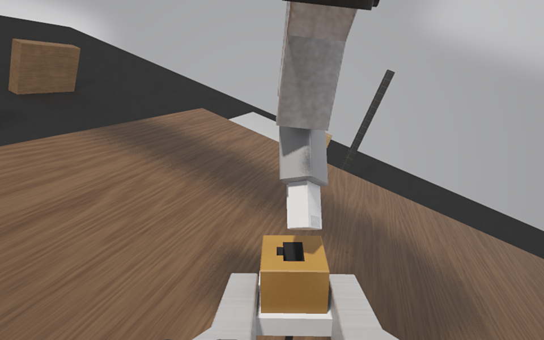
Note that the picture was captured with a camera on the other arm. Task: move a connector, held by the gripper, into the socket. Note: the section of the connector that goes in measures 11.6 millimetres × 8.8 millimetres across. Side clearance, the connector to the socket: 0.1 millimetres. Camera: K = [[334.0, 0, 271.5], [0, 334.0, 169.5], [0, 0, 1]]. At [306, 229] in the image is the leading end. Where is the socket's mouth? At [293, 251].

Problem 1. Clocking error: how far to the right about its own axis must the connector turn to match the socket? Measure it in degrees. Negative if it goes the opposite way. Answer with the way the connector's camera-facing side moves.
27
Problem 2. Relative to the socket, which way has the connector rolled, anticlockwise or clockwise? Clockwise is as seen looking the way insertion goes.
clockwise
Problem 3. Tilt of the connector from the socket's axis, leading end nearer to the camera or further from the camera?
nearer
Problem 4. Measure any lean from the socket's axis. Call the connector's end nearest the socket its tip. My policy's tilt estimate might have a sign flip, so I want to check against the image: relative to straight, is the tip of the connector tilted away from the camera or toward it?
The tip is tilted toward the camera.
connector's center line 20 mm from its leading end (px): [304, 169]
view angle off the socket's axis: 58 deg
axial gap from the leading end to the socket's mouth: 8 mm
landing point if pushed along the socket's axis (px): [305, 251]
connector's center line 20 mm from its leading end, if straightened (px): [308, 170]
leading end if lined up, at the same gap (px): [293, 228]
